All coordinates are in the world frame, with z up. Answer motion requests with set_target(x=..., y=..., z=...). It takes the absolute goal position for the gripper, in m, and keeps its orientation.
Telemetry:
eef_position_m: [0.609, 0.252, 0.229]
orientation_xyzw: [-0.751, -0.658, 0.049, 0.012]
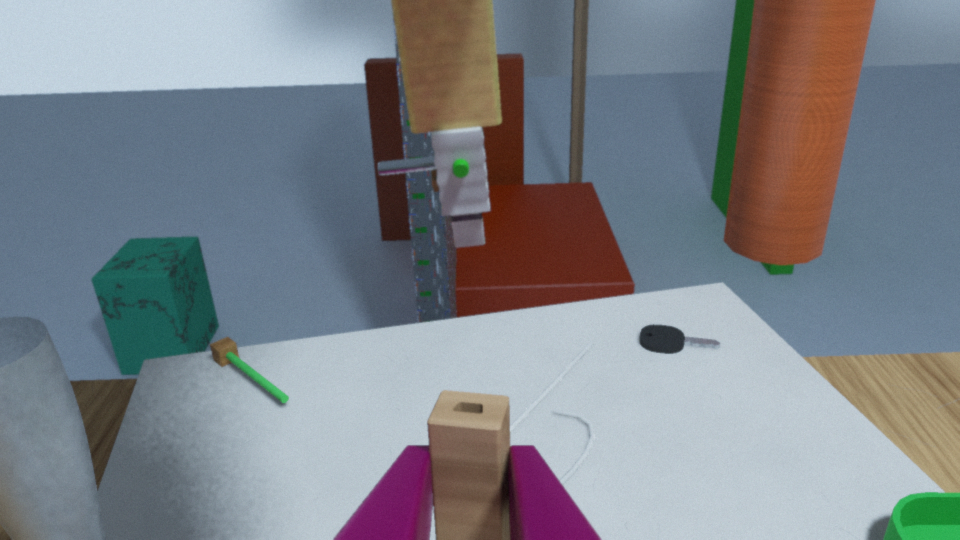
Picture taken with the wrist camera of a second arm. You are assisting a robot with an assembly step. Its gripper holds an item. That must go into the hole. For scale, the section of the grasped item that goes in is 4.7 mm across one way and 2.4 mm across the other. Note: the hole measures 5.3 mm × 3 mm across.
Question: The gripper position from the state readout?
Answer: [0.609, 0.252, 0.229]

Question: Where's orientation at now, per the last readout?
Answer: [-0.751, -0.658, 0.049, 0.012]
